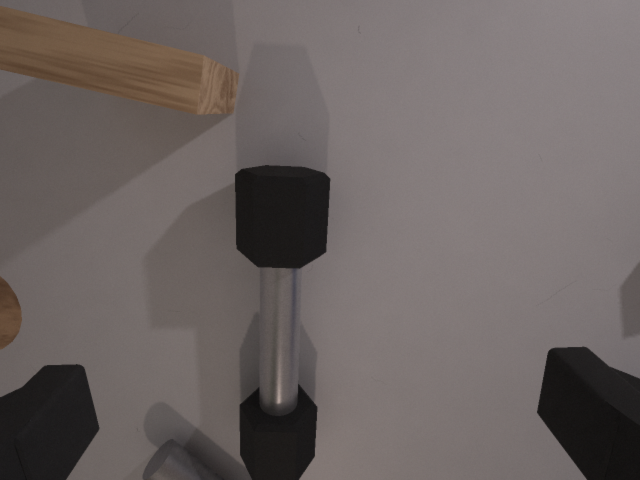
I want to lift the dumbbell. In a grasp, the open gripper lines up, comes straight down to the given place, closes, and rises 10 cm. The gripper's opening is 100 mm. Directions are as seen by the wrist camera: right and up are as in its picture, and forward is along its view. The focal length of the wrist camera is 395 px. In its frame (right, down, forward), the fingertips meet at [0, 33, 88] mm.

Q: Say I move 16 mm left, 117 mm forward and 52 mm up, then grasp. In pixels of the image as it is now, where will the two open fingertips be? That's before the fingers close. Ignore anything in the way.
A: [191, 207] and [383, 201]

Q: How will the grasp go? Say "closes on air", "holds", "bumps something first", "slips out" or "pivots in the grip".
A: slips out
